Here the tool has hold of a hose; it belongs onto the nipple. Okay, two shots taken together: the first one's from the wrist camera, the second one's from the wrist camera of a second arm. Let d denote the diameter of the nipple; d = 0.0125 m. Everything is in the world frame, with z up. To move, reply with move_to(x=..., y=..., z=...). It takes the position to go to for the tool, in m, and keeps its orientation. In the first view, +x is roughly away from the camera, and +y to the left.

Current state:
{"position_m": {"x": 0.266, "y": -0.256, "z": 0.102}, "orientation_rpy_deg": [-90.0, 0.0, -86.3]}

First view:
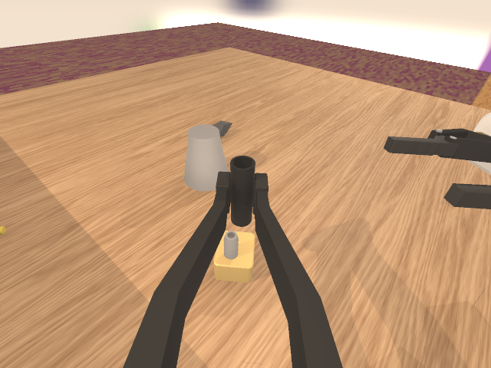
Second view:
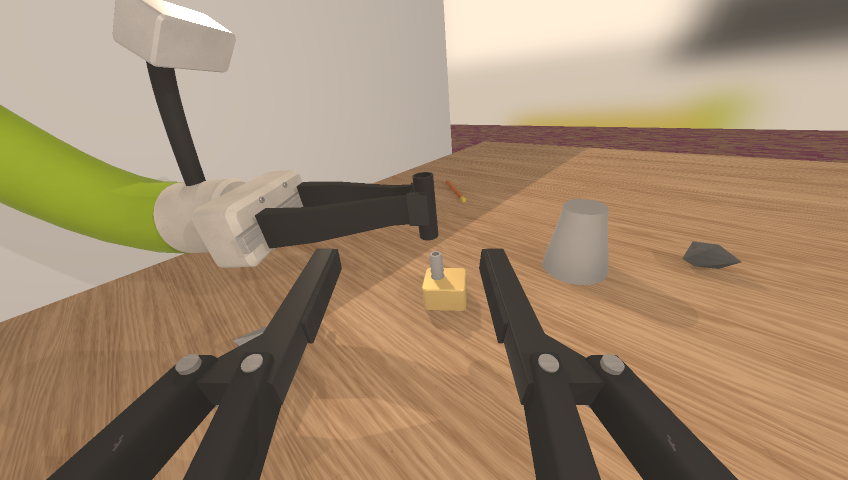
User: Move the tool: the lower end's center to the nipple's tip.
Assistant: move_to(x=0.268, y=-0.248, z=0.079)
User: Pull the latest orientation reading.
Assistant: [-90.0, 0.0, -86.3]
